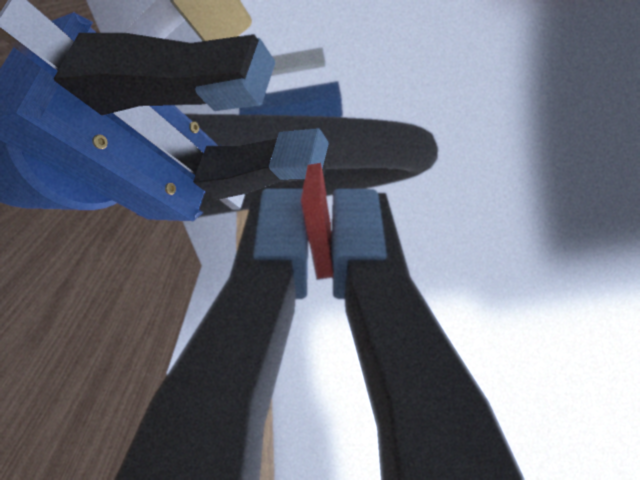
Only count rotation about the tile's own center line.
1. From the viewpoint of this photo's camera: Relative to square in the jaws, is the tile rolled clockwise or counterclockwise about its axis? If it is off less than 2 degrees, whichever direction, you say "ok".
Counterclockwise
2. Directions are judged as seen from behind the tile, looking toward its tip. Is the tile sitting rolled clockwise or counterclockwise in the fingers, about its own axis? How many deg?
Counterclockwise, 10 degrees
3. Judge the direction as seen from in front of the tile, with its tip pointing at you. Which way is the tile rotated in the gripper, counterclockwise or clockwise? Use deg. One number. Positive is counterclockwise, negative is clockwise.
-10
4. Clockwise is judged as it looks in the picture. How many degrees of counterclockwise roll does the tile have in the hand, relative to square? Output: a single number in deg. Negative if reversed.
10
